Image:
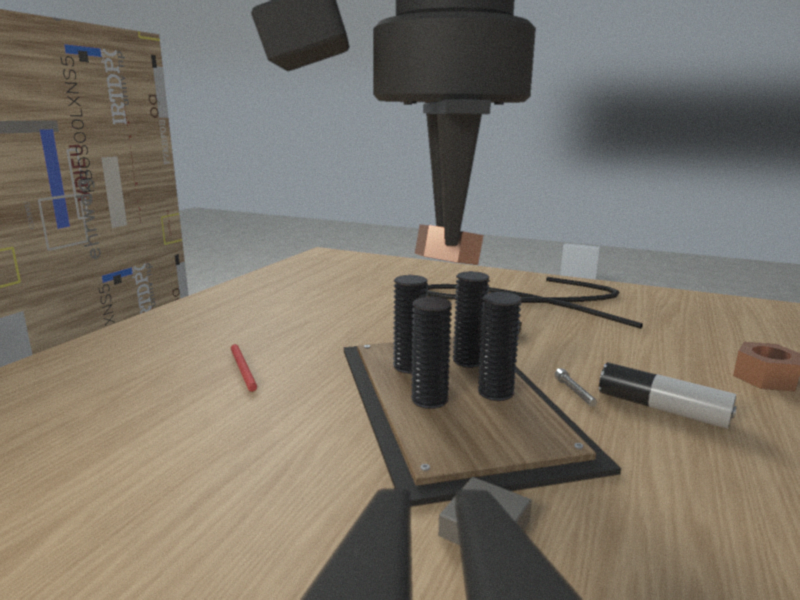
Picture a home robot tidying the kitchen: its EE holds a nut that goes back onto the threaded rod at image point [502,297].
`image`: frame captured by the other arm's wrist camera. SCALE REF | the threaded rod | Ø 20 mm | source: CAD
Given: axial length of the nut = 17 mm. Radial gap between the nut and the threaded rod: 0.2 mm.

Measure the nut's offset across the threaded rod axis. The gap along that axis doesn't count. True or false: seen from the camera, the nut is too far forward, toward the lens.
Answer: False
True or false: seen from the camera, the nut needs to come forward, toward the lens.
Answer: True
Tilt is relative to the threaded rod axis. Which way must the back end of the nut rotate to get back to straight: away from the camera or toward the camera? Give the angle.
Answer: Toward the camera, 12.2°
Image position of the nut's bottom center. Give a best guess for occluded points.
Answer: (445, 259)
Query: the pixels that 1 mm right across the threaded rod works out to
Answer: 2.0
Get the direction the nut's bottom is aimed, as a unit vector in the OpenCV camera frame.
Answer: [-0.17, 0.98, 0.12]
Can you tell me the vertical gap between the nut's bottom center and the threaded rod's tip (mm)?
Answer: 11.1
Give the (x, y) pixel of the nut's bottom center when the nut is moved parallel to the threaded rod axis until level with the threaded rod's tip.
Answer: (445, 278)
